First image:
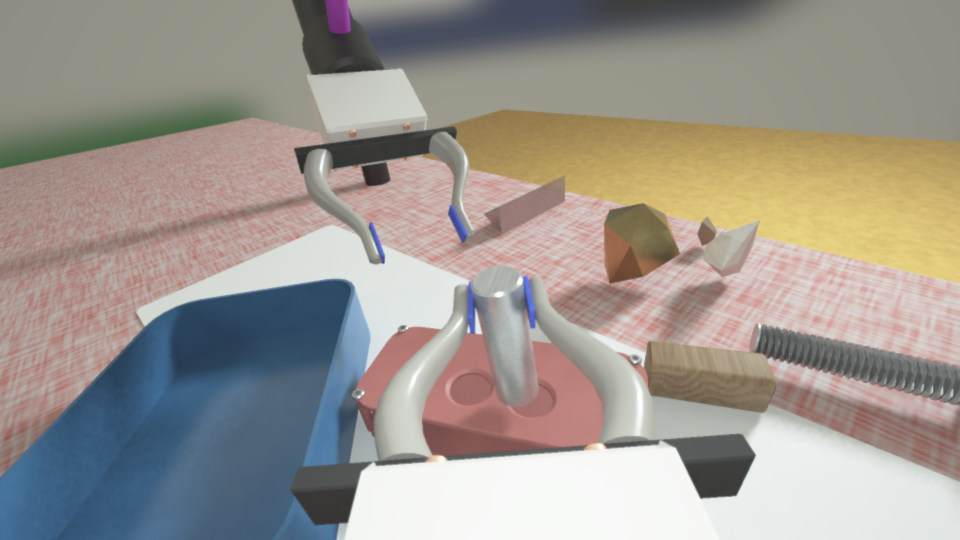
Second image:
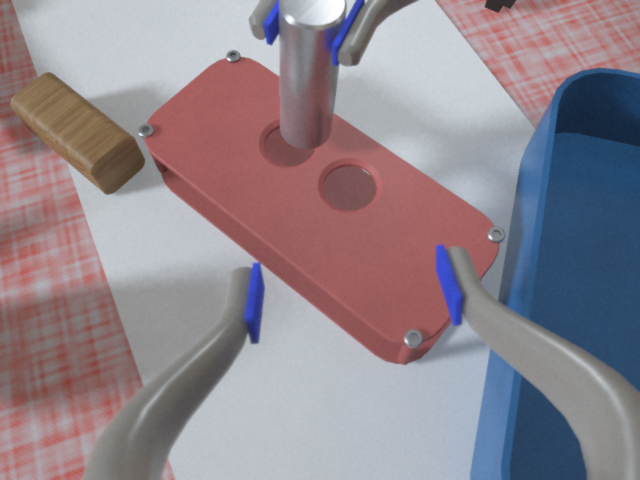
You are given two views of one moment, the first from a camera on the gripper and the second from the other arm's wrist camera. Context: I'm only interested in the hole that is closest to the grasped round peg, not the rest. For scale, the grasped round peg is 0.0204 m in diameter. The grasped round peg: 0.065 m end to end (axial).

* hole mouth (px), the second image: (289, 142)
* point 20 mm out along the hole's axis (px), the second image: (286, 111)
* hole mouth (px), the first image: (530, 396)
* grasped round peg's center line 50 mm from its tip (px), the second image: (311, 38)
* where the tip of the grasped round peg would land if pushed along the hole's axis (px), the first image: (518, 402)
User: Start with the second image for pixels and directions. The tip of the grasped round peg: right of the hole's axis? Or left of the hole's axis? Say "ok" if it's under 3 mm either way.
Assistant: right
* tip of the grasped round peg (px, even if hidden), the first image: (517, 390)
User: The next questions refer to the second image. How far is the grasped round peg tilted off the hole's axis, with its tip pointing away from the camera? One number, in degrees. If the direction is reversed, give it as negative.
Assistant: +1.7
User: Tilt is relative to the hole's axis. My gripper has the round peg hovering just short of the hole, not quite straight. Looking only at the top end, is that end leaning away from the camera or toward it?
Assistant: Toward the camera.
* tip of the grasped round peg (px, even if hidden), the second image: (305, 129)
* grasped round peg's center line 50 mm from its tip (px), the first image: (501, 309)
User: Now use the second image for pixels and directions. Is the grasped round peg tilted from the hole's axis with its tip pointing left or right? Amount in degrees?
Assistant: left, 3.9 deg
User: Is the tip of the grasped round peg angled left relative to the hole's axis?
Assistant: yes
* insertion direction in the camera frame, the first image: [0.11, 0.84, 0.53]
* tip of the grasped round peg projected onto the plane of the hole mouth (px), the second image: (306, 142)
